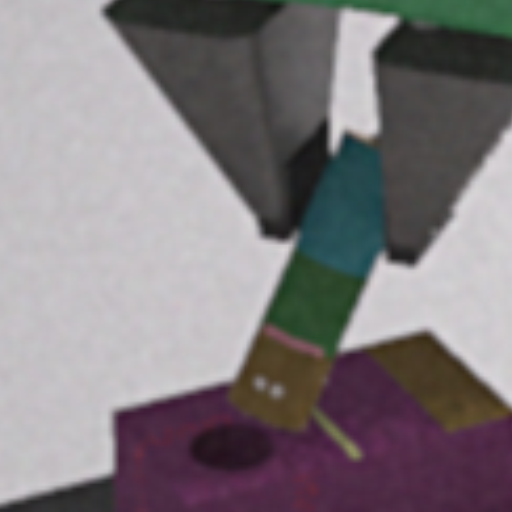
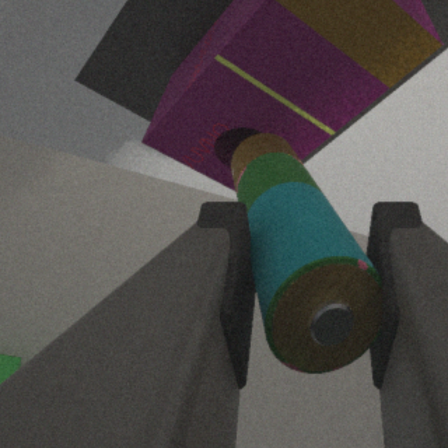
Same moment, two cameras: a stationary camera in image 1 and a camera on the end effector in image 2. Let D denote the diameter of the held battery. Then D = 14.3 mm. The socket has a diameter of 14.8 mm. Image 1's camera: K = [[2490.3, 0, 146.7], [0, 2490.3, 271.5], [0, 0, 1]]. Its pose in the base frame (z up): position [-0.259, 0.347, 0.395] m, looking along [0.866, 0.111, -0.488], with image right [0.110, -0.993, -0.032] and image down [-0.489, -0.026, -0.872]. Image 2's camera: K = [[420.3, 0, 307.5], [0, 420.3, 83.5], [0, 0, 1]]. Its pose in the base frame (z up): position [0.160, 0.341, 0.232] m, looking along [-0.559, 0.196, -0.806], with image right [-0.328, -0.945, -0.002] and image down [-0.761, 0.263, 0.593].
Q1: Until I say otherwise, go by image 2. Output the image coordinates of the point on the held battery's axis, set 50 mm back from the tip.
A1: (329, 318)

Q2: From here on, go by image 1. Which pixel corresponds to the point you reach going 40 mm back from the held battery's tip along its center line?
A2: (359, 198)

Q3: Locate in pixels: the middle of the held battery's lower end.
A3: (265, 413)

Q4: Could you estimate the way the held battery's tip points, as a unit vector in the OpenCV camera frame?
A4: [-0.39, 0.91, 0.18]

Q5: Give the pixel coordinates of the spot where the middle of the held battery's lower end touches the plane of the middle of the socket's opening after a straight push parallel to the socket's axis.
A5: (265, 445)

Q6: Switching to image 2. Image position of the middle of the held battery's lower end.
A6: (263, 163)

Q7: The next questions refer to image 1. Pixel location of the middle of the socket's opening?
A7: (231, 447)

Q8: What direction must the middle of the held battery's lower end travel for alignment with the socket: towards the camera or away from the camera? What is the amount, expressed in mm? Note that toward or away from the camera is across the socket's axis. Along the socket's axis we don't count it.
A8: 0 mm

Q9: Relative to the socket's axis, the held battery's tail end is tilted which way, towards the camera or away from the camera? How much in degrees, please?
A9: away, 19°

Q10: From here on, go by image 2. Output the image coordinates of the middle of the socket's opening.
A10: (244, 150)

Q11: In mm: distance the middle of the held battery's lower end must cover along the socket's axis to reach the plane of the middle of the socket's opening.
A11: 7 mm

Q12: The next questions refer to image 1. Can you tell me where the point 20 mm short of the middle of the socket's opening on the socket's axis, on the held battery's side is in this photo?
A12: (229, 347)

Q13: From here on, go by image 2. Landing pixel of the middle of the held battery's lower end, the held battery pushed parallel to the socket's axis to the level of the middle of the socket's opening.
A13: (265, 142)

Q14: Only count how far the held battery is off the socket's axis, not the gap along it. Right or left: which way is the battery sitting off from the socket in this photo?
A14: right

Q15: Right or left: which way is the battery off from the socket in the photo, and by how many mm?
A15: Right, 5 mm
